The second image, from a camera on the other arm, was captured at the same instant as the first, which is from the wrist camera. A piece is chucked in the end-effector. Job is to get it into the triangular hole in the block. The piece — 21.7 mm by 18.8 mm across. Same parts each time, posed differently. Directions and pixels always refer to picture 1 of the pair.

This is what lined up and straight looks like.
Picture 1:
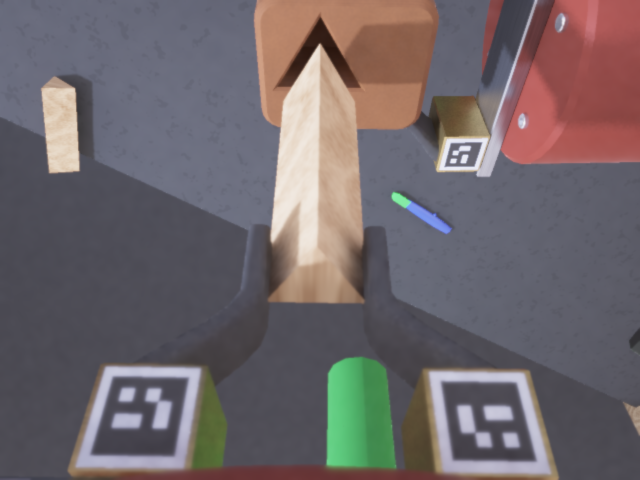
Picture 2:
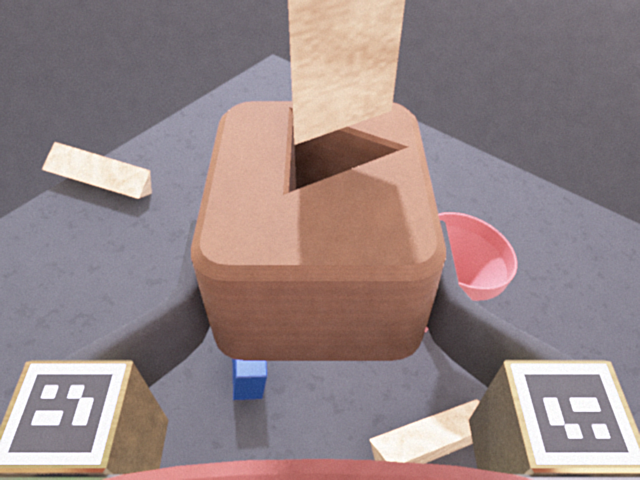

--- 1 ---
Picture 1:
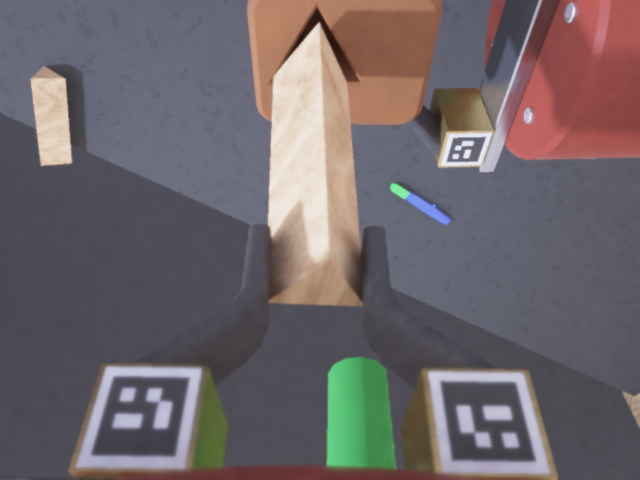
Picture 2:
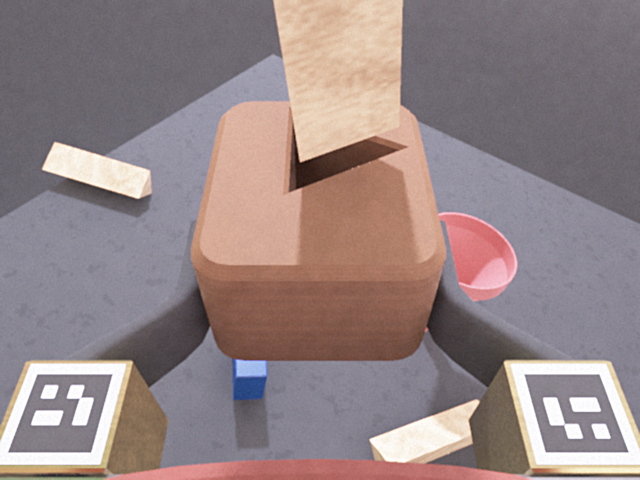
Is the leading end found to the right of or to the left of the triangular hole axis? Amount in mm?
left, 1 mm
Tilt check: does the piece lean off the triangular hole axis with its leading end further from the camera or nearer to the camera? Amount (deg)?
nearer, 6°
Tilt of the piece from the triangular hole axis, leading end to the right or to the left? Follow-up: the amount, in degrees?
left, 2°
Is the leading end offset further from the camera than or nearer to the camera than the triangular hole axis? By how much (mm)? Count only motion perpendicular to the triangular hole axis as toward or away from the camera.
nearer, 2 mm
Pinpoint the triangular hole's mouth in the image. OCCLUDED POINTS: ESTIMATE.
[316, 60]

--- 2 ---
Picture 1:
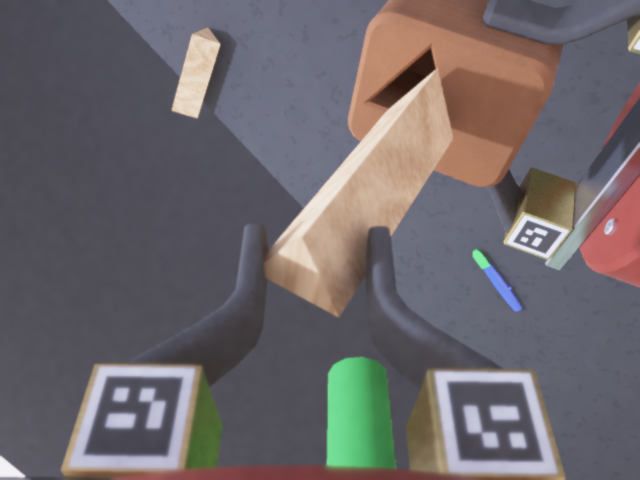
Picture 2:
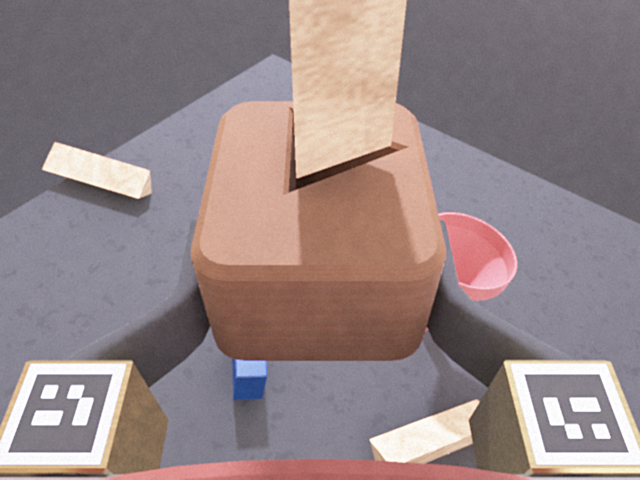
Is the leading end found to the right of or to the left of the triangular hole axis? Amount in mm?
right, 4 mm
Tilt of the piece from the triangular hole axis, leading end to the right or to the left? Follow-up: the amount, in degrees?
right, 5°
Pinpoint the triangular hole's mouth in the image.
[414, 96]

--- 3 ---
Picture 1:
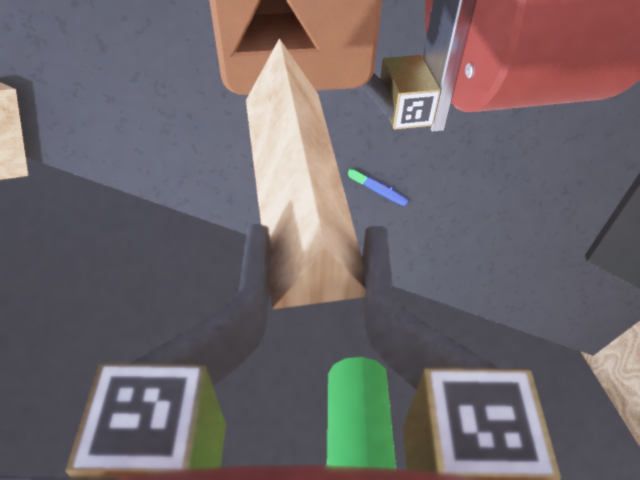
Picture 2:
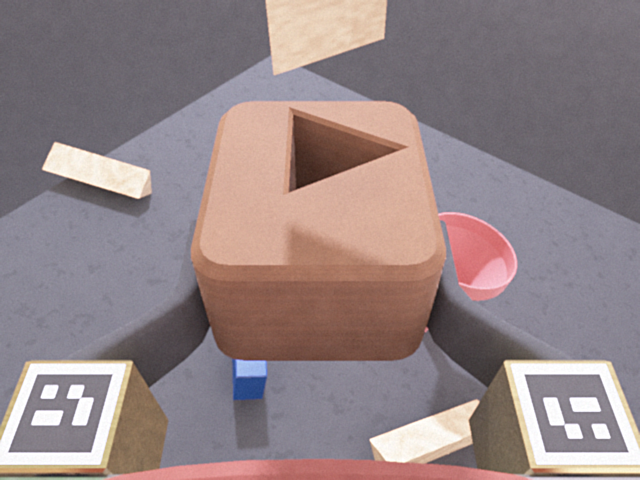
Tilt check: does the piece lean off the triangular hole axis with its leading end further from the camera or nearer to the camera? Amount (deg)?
nearer, 2°
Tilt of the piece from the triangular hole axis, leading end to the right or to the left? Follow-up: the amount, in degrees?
left, 2°
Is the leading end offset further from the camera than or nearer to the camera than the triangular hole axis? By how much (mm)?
further, 3 mm
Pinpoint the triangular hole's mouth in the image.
[275, 29]
